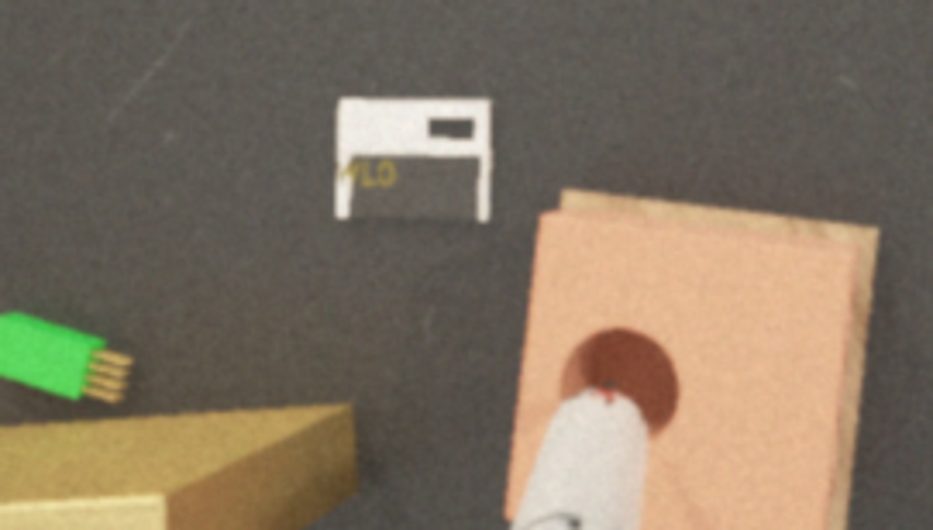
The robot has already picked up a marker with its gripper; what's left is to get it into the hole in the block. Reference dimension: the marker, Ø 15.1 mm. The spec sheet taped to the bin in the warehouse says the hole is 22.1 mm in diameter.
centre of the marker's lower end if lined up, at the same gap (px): [610, 397]
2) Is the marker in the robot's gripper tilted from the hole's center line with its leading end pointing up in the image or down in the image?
up
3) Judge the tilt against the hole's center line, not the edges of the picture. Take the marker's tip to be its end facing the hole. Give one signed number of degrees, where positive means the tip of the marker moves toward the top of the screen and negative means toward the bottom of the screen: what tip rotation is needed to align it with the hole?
-4
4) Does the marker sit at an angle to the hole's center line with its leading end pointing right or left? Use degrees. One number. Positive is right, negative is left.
-9
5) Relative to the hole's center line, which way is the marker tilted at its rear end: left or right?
right
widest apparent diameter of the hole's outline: 124 px
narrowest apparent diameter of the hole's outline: 119 px
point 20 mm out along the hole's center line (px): [595, 409]
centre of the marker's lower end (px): [610, 384]
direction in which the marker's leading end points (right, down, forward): [-0.01, 0.00, 1.00]
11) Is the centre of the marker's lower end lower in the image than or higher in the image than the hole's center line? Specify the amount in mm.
higher, 2.2 mm
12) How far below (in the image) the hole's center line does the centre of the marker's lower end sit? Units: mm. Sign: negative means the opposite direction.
-2.2
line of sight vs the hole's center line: 15°
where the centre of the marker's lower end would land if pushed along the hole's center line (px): [619, 376]
